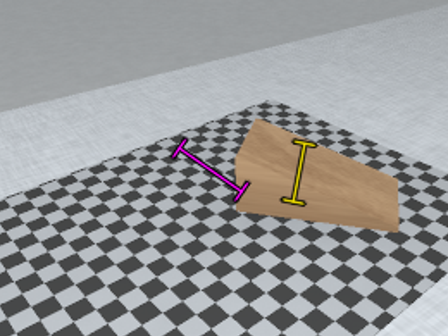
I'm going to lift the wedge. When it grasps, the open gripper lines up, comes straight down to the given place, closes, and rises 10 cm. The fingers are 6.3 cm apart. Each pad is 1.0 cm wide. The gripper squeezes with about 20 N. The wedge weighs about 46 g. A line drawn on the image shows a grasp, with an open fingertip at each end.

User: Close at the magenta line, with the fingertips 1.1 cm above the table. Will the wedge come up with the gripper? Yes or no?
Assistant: No
